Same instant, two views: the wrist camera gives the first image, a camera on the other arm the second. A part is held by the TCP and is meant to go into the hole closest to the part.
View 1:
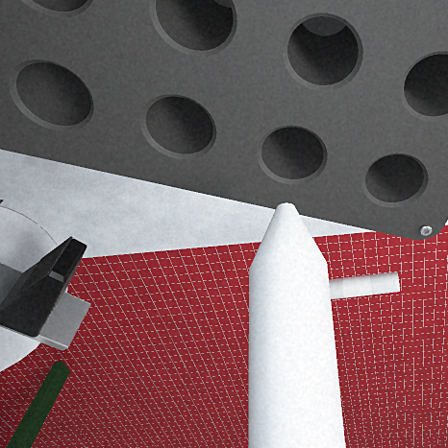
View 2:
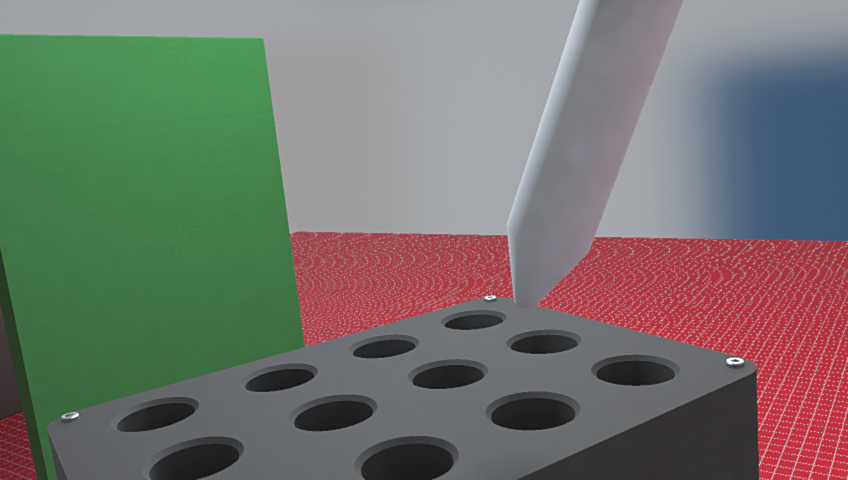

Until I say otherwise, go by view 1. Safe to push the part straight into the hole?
No. Swing the part's back end 9 deg to the left and 22 deg nearer to the camera, pivoting on its tip. Then slide it straight in.
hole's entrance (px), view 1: (292, 156)
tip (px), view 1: (285, 207)
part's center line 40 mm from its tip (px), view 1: (294, 388)
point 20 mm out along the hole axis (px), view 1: (286, 198)
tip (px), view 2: (524, 304)
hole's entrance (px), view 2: (532, 409)
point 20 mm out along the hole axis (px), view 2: (525, 320)
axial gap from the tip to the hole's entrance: 24 mm
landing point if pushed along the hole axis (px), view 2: (532, 409)
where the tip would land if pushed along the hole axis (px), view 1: (292, 156)
